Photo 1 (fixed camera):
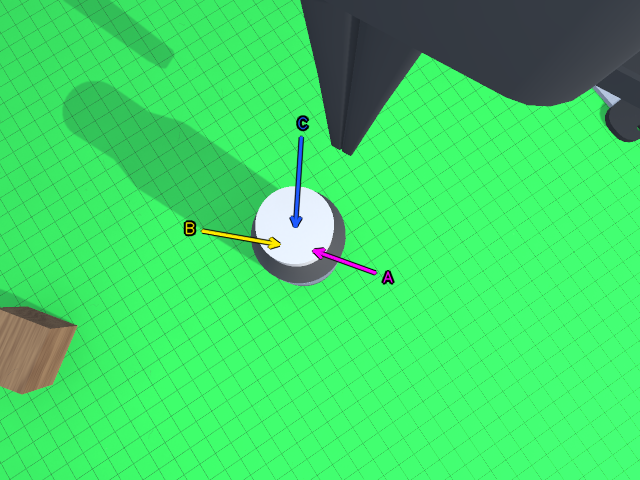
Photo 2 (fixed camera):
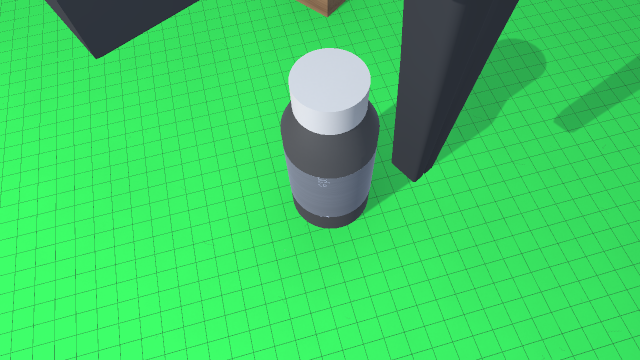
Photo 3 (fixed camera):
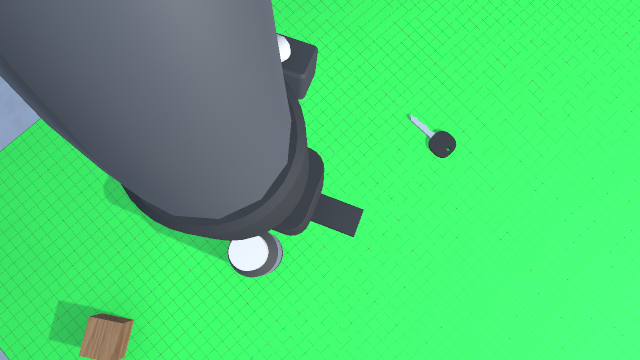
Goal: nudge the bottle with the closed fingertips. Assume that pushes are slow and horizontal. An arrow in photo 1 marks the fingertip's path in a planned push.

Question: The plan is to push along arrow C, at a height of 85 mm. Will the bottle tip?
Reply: Yes

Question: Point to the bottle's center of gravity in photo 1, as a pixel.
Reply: [300, 241]
